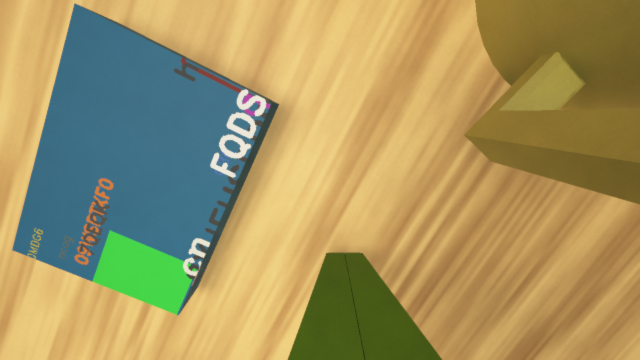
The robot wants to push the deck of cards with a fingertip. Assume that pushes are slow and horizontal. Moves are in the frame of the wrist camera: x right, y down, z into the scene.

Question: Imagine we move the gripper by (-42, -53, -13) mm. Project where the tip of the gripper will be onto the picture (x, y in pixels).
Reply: (223, 112)

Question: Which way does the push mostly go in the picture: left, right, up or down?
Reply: up

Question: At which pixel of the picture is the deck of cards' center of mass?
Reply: (149, 175)

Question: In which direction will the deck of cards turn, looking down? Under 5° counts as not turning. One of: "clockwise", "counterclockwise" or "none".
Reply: counterclockwise
